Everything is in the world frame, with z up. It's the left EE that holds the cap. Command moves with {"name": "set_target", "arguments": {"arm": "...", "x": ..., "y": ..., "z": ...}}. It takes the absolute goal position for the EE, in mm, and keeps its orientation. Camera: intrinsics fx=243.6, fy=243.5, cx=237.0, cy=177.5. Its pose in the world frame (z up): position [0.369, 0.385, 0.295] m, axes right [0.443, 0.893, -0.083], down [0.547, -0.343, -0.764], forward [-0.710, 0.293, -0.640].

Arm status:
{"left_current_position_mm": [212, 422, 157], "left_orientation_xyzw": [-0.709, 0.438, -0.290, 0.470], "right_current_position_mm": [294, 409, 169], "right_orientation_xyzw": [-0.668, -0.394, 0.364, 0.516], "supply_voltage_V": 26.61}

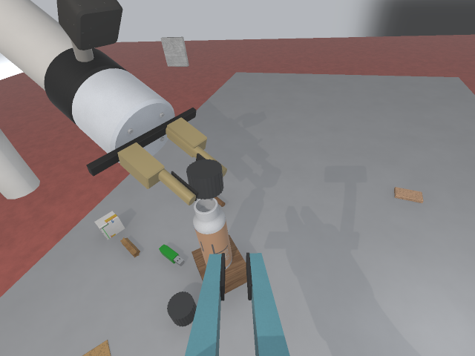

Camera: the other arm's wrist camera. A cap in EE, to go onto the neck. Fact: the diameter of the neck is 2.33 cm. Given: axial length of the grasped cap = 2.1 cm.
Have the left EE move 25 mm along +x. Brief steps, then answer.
Now at [212, 422, 157]
Move by [25, 0, 0]
x: 212 + 25 = 237
y: 422 + 0 = 422
z: 157 + 0 = 157
So: {"name": "set_target", "arguments": {"arm": "left", "x": 237, "y": 422, "z": 157}}
